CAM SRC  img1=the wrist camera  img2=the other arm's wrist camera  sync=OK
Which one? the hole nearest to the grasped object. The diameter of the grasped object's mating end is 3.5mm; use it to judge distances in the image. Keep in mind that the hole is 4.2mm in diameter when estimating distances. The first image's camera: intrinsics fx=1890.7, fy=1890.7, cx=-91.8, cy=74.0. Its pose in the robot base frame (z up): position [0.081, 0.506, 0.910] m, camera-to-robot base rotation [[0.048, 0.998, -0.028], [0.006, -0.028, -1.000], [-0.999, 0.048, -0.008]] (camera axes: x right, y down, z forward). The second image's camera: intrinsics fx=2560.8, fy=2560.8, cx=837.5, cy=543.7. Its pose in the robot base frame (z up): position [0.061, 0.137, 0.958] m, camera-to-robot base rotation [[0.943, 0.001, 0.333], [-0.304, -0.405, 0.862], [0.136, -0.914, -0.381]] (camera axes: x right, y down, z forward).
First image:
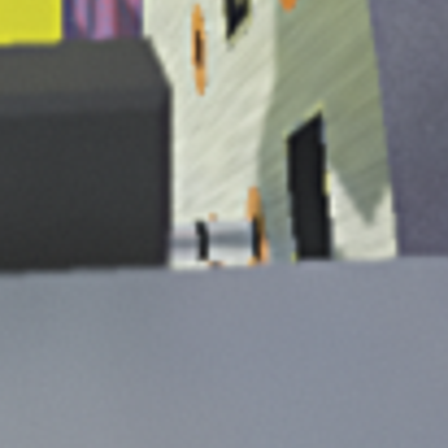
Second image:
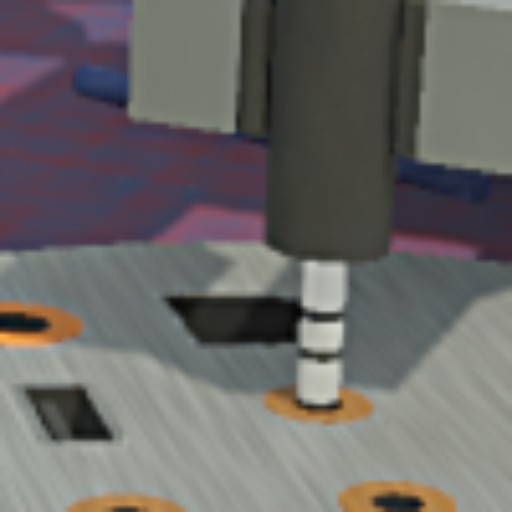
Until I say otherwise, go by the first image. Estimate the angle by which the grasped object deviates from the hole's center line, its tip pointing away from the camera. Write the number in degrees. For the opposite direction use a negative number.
0

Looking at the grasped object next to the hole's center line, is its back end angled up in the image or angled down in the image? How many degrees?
0 degrees

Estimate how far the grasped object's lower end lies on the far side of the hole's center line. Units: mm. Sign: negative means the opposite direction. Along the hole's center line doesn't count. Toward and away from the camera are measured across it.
-0.1
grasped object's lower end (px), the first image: (254, 238)
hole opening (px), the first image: (256, 239)
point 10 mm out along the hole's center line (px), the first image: (139, 245)
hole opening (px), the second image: (318, 404)
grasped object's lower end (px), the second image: (316, 402)
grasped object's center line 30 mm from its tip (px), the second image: (338, 55)
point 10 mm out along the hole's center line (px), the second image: (325, 292)
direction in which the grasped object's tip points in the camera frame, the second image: [-0.14, 0.92, 0.37]
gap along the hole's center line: 0.2 mm
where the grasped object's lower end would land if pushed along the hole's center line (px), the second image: (316, 403)
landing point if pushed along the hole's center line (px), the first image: (256, 238)
